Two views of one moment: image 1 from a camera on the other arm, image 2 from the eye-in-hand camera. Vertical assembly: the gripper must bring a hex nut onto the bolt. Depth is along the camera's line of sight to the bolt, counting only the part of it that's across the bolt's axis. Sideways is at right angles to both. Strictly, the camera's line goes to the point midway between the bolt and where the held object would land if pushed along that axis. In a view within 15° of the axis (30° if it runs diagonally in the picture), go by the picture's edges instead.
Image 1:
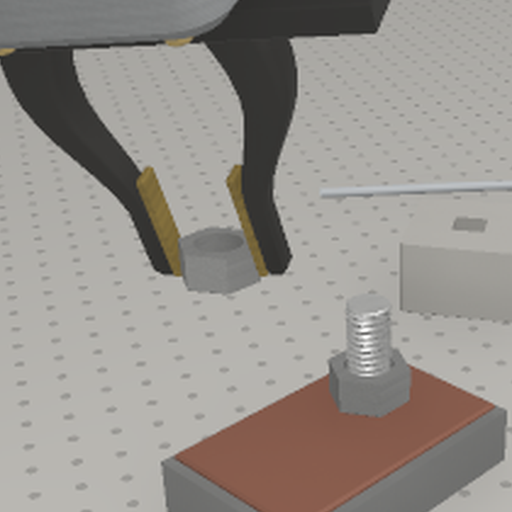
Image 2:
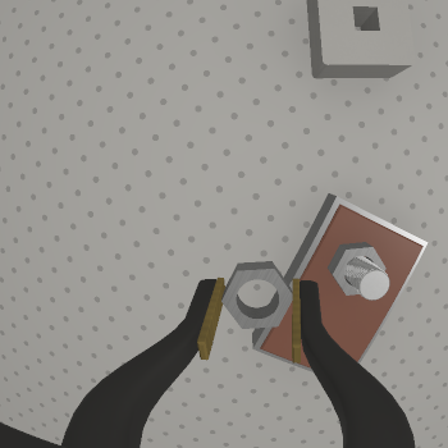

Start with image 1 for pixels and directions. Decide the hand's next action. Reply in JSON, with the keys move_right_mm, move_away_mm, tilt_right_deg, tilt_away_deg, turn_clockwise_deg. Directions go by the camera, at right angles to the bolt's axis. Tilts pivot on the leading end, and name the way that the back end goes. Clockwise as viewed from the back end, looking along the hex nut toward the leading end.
{"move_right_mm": 31.4, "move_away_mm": -13.1, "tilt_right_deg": -1, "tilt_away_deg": -1, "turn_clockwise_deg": 0}
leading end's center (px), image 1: (220, 277)
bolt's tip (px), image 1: (368, 303)
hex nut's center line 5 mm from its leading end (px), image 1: (219, 257)
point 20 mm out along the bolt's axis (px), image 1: (366, 217)
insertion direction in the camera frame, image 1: [-0.01, 0.88, 0.48]
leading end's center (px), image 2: (256, 289)
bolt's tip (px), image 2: (374, 285)
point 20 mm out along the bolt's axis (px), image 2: (401, 309)
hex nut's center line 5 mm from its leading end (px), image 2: (257, 295)
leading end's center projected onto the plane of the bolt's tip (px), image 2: (256, 288)
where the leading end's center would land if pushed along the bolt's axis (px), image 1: (221, 282)
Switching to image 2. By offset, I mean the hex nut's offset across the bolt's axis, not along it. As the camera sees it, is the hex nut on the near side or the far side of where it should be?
the near side
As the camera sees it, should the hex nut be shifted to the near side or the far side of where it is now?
the far side
